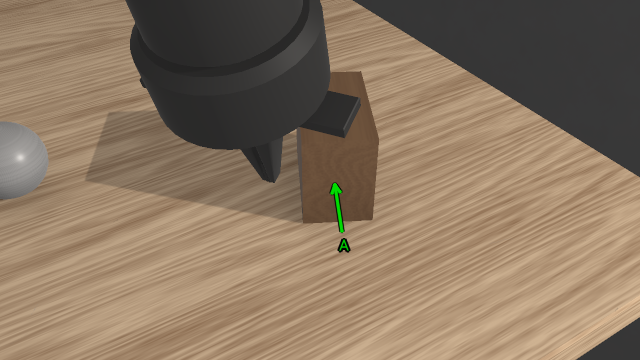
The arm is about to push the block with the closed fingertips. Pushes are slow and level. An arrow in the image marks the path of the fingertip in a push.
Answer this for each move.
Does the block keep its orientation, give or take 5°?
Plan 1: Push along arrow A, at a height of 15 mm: Yes.
